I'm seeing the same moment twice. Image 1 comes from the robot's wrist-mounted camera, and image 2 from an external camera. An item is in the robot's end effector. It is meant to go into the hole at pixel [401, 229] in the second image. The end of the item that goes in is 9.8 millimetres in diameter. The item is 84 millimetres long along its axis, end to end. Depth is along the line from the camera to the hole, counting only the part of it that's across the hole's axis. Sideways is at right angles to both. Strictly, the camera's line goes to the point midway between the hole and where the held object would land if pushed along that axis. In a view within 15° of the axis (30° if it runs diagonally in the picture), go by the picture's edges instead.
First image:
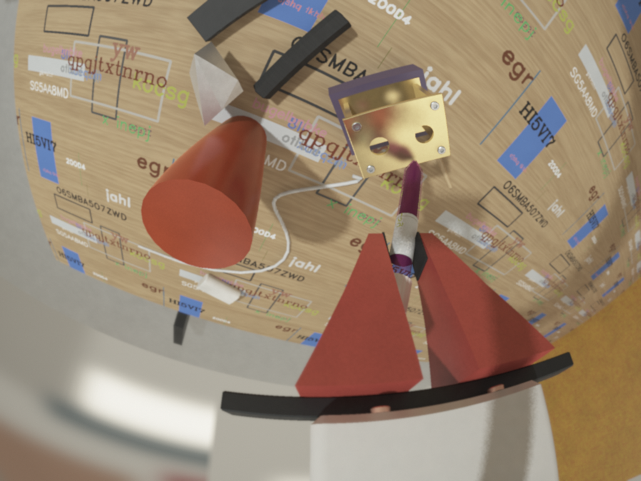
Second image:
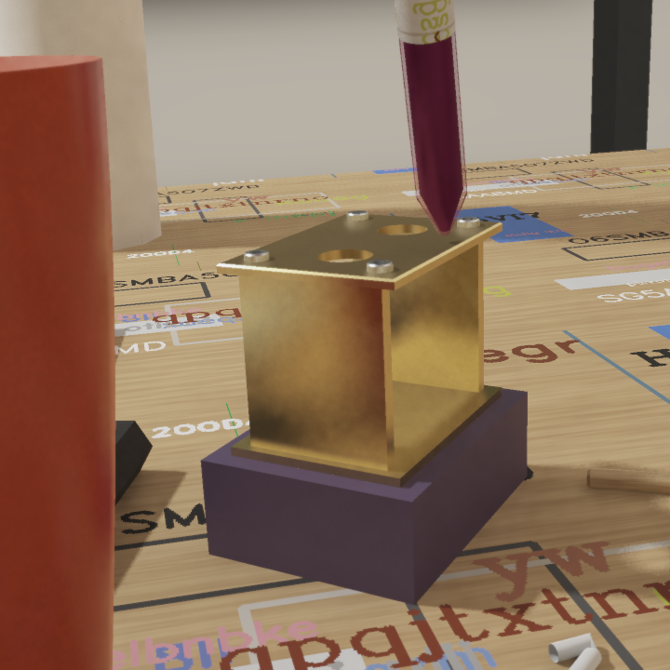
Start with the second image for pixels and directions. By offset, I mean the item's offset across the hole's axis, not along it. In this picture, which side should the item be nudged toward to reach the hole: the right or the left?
It should be nudged toward the left.

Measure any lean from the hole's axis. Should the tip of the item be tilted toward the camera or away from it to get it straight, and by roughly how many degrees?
Toward the camera, 21°

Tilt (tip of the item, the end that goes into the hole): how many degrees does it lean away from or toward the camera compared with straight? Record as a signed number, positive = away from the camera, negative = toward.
21°

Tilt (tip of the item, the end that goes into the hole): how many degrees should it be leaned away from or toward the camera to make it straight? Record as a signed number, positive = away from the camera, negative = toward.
-21°

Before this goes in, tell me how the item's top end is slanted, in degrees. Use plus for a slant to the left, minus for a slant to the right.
+4°

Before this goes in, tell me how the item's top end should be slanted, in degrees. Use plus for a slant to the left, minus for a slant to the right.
-4°

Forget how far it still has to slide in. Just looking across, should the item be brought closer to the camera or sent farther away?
farther away

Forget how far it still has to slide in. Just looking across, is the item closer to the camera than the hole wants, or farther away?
closer

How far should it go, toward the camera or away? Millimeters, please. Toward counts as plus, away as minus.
-13.4 mm
